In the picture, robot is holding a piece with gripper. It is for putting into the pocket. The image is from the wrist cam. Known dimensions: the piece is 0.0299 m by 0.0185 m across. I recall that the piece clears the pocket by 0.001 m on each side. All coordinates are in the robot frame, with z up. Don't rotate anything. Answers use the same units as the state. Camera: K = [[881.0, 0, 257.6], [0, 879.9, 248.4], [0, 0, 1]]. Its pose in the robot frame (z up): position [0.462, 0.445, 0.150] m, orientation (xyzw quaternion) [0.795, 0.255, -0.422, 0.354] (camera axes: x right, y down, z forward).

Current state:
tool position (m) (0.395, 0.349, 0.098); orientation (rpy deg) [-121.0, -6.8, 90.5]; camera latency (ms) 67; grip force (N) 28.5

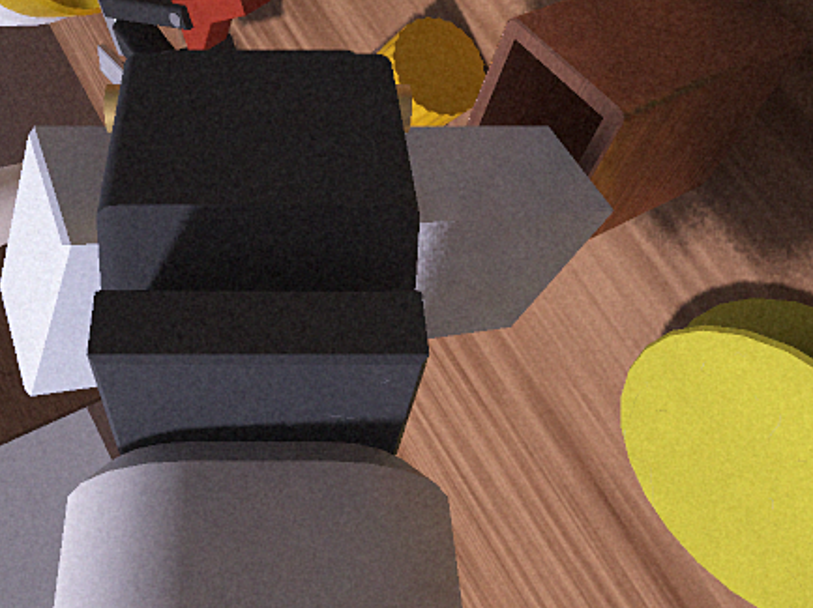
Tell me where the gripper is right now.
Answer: (0.395, 0.349, 0.098)
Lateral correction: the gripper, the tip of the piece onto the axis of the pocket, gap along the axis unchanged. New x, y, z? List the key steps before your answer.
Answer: Now at (0.395, 0.349, 0.098)
Move by (-0.012, 0.006, 0.000)
x: 0.395 - 0.012 = 0.383
y: 0.349 + 0.006 = 0.355
z: 0.098 + 0.000 = 0.098
So: (0.383, 0.355, 0.098)
